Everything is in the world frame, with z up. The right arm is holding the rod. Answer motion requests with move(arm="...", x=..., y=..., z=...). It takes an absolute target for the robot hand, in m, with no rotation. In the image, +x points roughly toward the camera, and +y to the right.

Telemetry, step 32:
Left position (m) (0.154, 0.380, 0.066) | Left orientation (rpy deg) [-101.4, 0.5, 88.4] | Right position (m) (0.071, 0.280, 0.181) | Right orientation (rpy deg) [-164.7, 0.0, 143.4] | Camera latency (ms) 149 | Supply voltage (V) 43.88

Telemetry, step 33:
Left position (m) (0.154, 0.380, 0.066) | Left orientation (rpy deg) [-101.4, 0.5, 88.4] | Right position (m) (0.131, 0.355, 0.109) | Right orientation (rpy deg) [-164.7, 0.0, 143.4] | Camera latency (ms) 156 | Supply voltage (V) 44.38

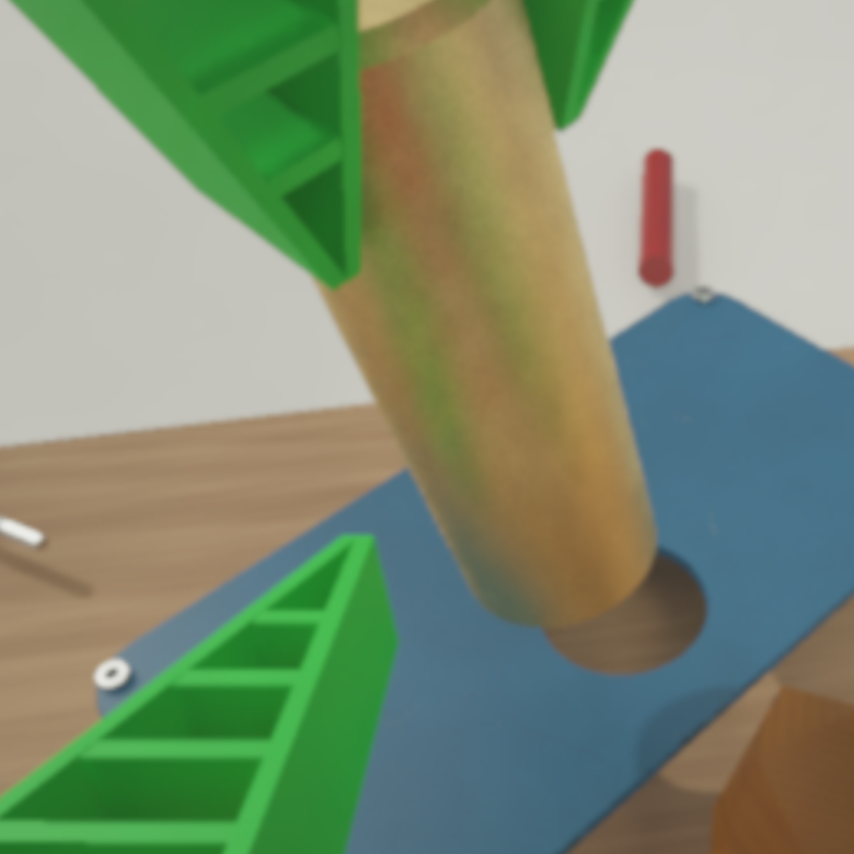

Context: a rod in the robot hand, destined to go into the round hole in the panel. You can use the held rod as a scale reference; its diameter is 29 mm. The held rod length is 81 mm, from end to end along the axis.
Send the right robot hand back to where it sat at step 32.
move(arm="right", x=0.071, y=0.280, z=0.181)
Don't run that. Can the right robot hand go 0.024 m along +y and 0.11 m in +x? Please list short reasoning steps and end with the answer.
Now at (0.131, 0.355, 0.109)
Move by (0.110, 0.024, 0.000)
x: 0.131 + 0.110 = 0.241
y: 0.355 + 0.024 = 0.379
z: 0.109 + 0.000 = 0.109
=> move(arm="right", x=0.241, y=0.379, z=0.109)
